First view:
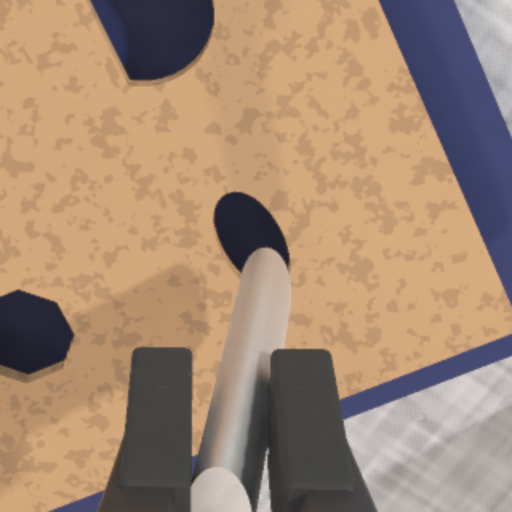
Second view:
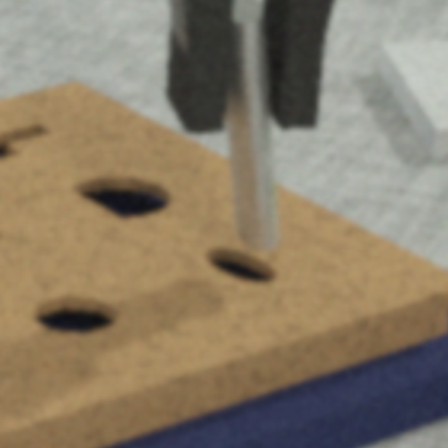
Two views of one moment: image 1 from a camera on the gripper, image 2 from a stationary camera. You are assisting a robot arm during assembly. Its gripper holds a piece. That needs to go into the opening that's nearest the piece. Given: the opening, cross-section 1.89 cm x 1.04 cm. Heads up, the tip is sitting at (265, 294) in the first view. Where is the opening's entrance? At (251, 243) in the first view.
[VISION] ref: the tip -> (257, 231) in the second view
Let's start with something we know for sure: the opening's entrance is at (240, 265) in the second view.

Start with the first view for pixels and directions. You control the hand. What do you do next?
Tilt the piece's back end 9° to the right and 4° toward the viewer, pivoting on its tip. Turn it 25° anticlockwise, as seen from its back end. Move the piece 2 mm to the left and 4 mm toward the viewer. Then push it straight in.
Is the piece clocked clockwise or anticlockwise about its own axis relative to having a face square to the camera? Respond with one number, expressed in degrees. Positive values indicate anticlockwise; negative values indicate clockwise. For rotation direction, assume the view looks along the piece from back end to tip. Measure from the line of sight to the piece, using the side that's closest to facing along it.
9
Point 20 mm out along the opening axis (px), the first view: (255, 304)
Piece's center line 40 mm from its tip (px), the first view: (229, 470)
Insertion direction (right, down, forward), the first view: [0.03, -0.29, 0.96]
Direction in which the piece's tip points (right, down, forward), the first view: [0.18, -0.36, 0.92]
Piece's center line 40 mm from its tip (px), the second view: (242, 50)
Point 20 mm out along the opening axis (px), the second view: (245, 173)
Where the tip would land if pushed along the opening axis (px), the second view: (254, 273)
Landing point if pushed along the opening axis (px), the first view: (263, 266)
